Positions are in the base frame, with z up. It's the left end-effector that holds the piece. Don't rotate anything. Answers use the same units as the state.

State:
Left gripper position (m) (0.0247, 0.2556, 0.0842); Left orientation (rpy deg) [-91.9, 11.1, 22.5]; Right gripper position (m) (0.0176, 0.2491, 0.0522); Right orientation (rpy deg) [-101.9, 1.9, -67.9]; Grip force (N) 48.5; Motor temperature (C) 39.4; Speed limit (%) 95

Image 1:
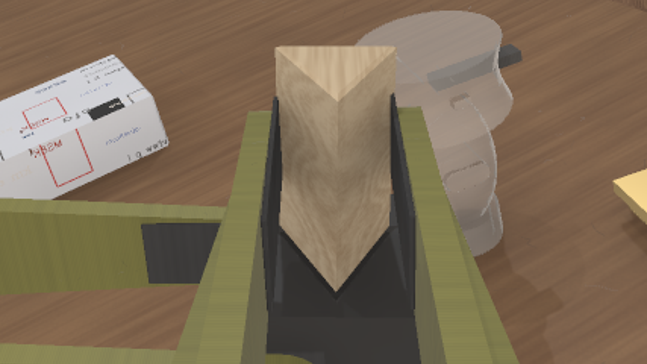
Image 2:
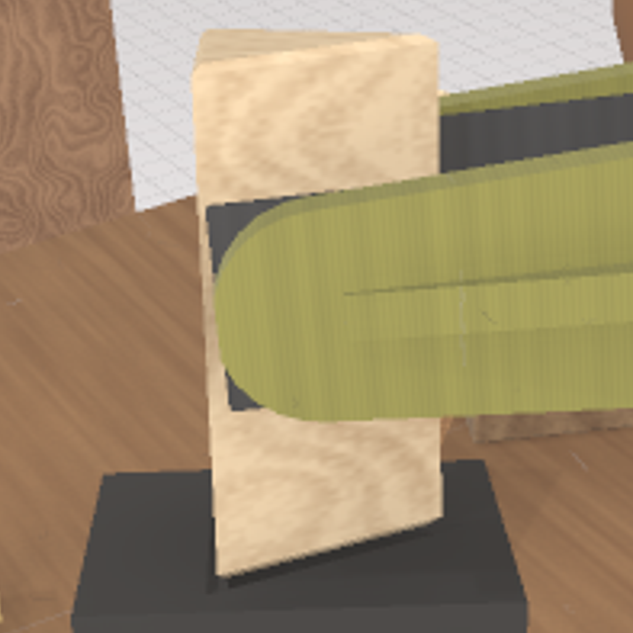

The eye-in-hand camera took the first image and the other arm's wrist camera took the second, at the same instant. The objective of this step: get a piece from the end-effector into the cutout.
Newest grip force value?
48.5 N
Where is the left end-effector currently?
(0.0247, 0.2556, 0.0842)
